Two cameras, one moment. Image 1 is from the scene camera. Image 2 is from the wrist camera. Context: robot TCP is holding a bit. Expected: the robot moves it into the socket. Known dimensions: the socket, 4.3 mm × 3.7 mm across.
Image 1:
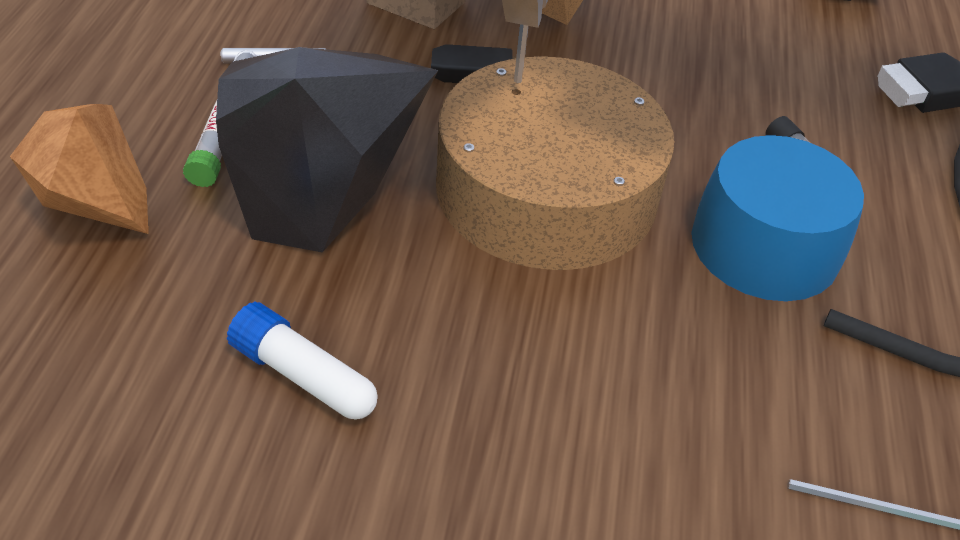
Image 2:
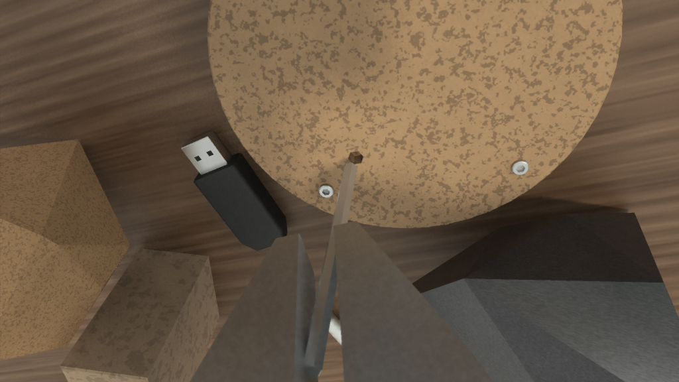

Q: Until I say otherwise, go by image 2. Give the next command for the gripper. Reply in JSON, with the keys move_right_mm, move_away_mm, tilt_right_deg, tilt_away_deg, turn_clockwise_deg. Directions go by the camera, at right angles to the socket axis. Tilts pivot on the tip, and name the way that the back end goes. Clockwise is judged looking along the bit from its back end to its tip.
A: {"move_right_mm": 0.9, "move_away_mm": -0.3, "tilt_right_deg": 0, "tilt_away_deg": 0, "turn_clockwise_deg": 0}

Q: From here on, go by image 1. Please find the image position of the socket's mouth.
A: (516, 92)

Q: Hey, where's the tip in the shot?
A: (517, 81)

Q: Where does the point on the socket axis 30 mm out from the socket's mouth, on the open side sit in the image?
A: (523, 28)

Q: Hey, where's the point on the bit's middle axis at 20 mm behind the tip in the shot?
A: (522, 38)

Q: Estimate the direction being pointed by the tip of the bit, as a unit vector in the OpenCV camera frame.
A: [-0.07, 0.68, 0.73]

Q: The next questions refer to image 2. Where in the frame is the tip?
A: (350, 167)

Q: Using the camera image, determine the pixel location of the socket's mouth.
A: (355, 157)

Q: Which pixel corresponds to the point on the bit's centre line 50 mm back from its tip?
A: (319, 328)

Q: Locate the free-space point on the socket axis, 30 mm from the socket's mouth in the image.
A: (342, 232)

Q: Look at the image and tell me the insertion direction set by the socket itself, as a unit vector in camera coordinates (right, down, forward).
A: [0.12, -0.58, 0.81]

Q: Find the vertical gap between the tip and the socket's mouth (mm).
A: 5 mm

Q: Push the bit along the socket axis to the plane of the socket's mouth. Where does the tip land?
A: (352, 158)

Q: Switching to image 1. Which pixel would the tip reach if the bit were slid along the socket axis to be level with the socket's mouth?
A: (516, 90)
